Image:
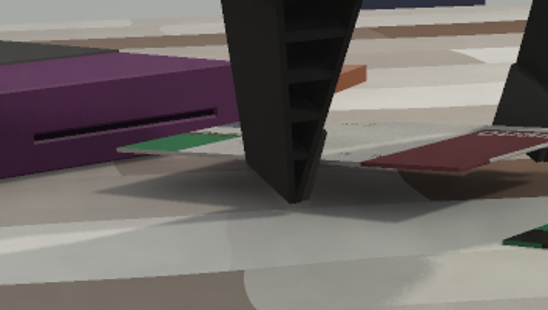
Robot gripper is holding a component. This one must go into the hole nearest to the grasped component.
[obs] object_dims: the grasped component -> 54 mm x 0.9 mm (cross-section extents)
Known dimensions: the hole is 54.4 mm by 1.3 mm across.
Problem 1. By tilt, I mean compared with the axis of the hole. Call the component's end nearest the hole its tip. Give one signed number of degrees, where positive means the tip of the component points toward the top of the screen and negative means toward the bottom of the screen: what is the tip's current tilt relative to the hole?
-3
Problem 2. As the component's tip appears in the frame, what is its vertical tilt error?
Tip tilted down
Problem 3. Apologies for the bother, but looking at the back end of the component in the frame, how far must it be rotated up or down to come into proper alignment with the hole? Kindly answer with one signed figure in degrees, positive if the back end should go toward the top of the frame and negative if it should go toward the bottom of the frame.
-3°
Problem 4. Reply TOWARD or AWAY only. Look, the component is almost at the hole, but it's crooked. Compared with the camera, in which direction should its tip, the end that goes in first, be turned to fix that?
AWAY
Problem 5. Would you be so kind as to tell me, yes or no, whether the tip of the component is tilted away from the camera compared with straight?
No
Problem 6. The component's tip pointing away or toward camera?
toward
